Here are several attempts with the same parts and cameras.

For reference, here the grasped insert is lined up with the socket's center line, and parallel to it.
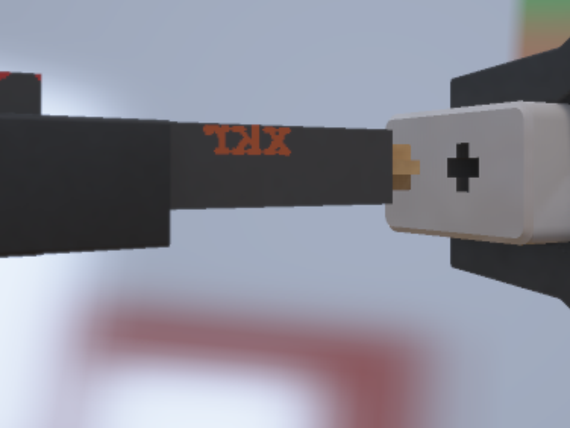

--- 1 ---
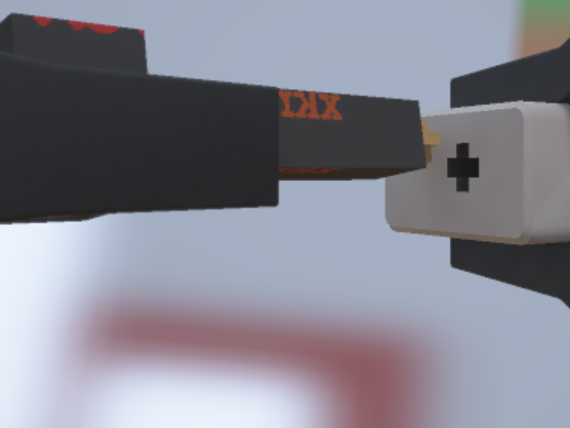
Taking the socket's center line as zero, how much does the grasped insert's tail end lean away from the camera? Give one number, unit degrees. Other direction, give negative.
-10
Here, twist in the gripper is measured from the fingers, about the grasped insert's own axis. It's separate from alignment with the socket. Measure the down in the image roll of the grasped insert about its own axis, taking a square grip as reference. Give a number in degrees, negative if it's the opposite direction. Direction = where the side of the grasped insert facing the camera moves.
-9
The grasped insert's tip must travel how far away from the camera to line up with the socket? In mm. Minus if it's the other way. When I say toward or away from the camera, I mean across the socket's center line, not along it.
-6.0
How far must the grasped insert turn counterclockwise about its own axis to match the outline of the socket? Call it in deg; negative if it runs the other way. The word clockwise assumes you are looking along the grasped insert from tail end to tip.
-9
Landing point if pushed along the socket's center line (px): (437, 142)

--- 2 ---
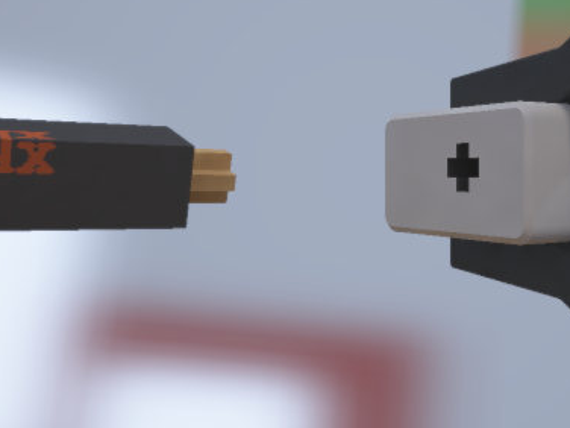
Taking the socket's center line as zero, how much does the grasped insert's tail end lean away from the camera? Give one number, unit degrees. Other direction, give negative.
2
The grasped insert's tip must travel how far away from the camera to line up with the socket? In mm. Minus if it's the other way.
-1.4
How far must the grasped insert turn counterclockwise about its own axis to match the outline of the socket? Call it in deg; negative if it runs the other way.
15
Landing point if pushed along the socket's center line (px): (456, 175)
